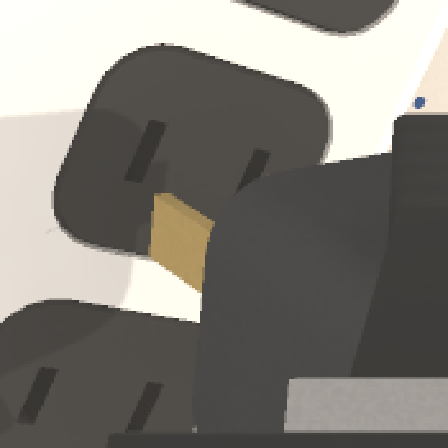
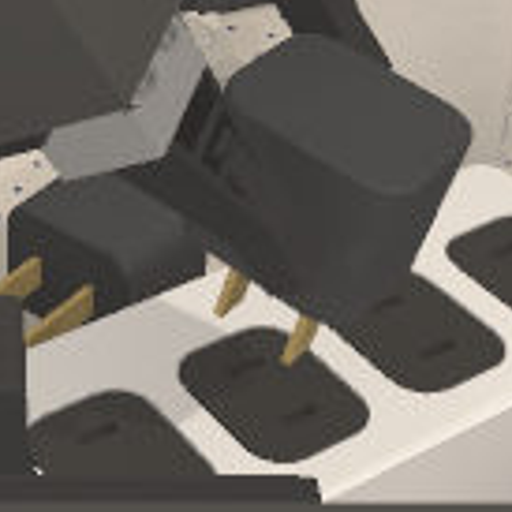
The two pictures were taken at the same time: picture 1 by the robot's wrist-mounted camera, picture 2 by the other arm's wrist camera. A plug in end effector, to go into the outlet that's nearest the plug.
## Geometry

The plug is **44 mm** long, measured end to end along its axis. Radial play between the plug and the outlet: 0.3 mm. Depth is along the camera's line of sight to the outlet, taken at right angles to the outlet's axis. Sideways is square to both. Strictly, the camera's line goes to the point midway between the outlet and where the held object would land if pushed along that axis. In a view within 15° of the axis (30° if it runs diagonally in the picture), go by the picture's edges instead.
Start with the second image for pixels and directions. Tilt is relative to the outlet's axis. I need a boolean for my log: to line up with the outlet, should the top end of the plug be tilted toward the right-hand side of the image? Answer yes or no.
no
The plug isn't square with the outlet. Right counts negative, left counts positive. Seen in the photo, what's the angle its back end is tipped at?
-10°
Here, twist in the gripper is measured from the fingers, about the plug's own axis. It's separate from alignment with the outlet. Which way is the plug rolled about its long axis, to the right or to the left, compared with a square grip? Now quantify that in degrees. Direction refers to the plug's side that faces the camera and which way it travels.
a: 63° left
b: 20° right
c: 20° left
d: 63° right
c
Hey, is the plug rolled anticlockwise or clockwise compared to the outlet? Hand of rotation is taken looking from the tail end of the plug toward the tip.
Anticlockwise
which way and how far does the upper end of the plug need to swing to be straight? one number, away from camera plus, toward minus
+2°
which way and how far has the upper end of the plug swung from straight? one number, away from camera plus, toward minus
-2°
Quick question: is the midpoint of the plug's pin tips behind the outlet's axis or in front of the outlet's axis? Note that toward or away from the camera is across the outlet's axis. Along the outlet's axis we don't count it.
Behind
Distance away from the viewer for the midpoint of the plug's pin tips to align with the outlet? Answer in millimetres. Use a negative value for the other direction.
-2
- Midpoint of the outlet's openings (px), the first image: (199, 165)
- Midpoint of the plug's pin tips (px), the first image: (213, 212)
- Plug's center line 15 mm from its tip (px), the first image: (310, 273)
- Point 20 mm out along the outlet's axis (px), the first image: (287, 255)
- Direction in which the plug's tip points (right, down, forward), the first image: [-0.67, -0.35, 0.65]
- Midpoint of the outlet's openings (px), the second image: (271, 390)
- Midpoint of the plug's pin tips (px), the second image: (261, 330)
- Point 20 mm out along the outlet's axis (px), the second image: (284, 294)
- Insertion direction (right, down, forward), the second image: [0.02, 0.79, 0.62]
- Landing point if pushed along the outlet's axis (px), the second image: (254, 380)
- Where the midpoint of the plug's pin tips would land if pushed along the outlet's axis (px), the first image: (170, 166)
